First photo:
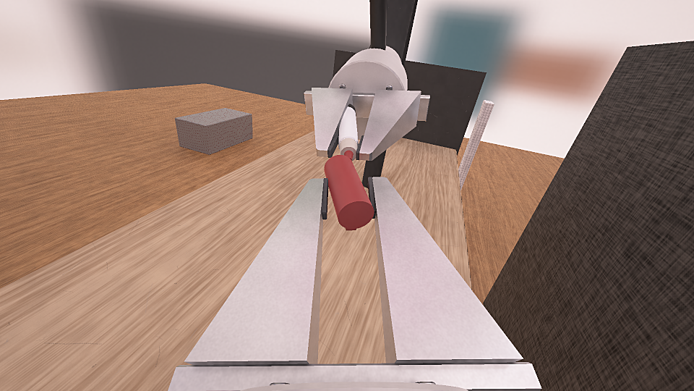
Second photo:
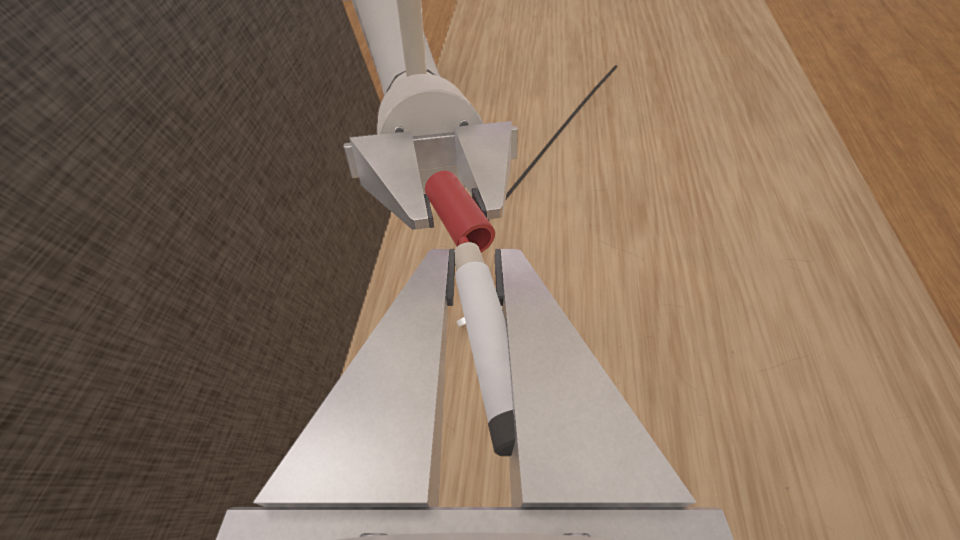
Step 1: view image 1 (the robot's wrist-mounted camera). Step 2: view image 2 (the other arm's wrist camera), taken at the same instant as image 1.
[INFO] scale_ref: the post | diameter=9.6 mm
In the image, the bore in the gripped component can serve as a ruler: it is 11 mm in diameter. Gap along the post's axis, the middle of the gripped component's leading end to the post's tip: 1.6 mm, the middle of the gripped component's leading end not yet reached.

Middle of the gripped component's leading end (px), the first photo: (338, 167)
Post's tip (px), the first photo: (348, 160)
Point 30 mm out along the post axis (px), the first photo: (349, 197)
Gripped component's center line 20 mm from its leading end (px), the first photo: (347, 191)
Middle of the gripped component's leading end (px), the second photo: (477, 240)
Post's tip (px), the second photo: (463, 239)
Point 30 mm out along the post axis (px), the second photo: (449, 188)
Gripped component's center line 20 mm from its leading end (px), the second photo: (456, 208)
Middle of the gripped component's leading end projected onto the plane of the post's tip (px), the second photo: (478, 243)
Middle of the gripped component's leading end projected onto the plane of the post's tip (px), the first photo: (338, 165)
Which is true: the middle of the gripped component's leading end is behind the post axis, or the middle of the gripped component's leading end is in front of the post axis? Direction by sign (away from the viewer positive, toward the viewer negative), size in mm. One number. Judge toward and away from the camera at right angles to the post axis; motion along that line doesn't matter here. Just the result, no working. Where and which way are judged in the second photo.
+4
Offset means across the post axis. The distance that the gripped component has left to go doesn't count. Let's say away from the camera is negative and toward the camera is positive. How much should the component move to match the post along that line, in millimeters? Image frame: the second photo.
+4 mm
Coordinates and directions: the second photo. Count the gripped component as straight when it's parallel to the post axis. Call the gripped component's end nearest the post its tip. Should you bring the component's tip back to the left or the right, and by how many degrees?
The left, 12°
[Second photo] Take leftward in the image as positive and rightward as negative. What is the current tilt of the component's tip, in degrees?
-12°
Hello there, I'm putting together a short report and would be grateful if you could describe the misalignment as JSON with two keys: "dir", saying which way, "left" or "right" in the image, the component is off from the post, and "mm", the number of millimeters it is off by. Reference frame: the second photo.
{"dir": "right", "mm": 5}
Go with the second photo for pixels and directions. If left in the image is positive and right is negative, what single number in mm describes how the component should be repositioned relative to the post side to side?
+5 mm
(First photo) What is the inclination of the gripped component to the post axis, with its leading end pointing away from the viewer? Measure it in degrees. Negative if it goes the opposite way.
-1
